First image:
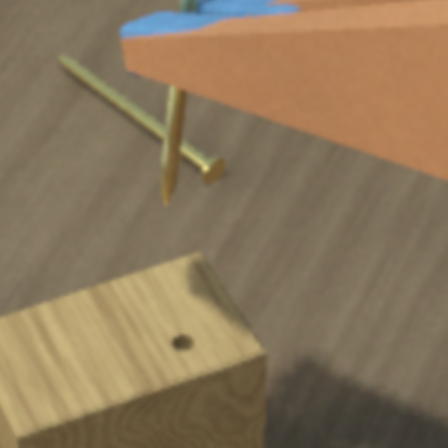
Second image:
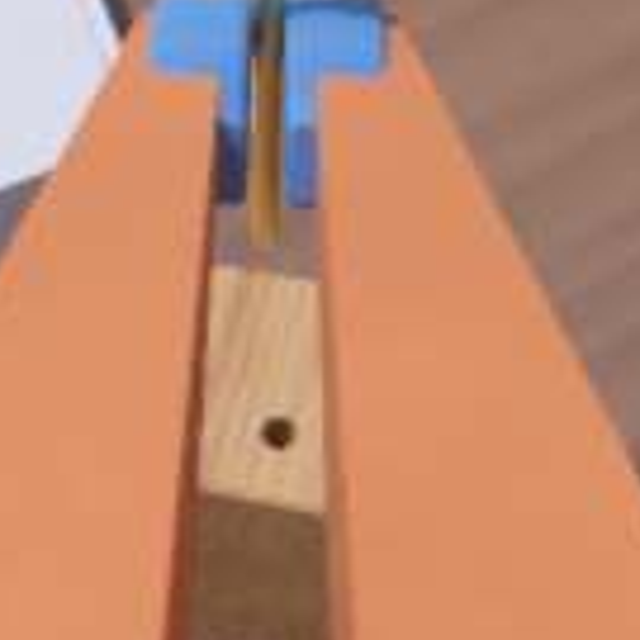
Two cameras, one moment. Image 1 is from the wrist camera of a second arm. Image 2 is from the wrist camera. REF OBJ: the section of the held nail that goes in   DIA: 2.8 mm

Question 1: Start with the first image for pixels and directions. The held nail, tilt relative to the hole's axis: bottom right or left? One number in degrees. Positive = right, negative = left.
-6

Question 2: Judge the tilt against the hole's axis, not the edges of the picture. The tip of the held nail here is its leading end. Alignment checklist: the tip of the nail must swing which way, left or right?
right

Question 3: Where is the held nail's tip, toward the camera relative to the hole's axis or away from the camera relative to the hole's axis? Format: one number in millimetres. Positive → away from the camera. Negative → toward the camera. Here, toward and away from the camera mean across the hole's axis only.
6.0

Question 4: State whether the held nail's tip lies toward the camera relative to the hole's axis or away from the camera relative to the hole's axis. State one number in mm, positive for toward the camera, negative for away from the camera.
-6.0

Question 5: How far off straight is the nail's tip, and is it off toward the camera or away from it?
6°, toward the camera
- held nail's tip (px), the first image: (165, 204)
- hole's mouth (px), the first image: (182, 342)
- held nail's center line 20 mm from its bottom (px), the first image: (178, 93)
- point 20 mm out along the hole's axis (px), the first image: (181, 253)
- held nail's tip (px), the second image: (265, 249)
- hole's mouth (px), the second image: (279, 433)
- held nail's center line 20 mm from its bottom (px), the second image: (267, 118)
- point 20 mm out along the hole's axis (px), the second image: (251, 332)
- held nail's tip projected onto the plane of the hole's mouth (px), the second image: (297, 378)
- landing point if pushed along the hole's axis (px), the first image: (168, 317)

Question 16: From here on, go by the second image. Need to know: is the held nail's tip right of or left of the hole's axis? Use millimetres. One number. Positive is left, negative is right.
-3.3

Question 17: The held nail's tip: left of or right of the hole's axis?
right
